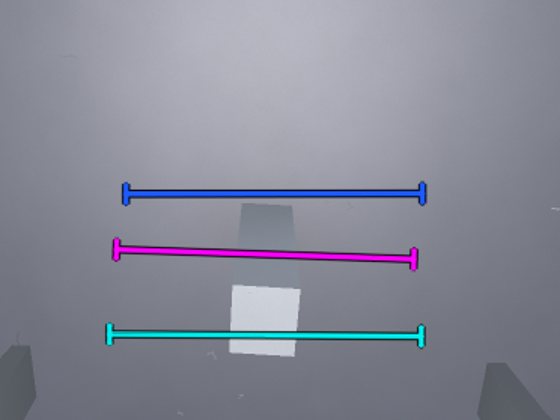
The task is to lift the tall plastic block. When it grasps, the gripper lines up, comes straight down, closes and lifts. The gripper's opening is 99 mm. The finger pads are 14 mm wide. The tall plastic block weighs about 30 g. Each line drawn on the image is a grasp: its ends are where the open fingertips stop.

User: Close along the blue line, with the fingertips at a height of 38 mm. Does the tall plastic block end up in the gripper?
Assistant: No.
